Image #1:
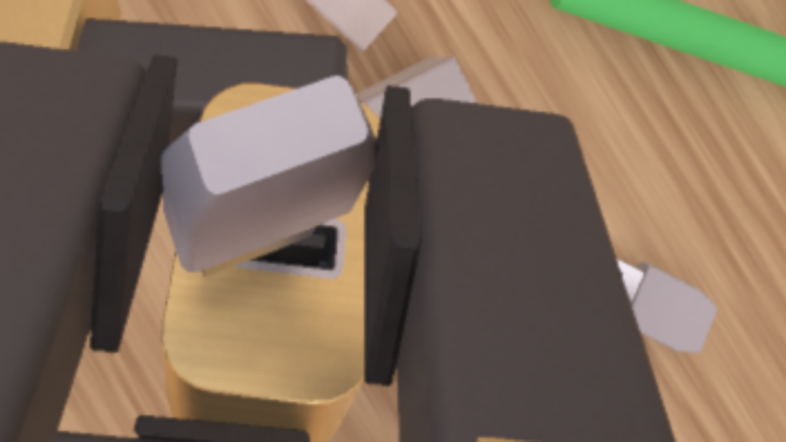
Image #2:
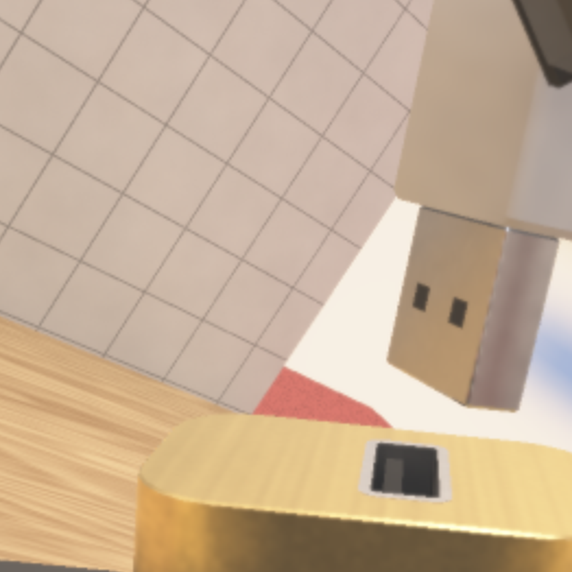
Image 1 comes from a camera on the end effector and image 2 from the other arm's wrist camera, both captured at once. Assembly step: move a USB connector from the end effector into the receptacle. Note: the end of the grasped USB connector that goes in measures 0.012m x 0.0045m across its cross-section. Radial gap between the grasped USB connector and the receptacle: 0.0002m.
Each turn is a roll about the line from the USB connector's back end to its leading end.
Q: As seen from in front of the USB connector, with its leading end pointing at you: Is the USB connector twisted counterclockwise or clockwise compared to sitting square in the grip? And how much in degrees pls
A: 28° clockwise
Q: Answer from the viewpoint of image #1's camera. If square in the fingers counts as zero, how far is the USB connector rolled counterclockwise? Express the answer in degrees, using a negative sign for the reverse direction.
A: 28
